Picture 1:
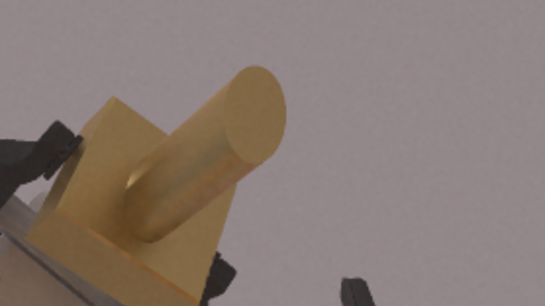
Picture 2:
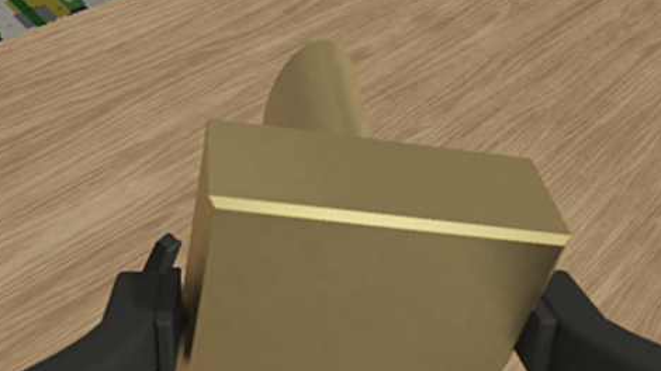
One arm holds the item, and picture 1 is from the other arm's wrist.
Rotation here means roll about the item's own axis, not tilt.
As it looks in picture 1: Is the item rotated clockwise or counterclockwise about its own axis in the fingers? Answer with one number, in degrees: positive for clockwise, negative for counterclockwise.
-9
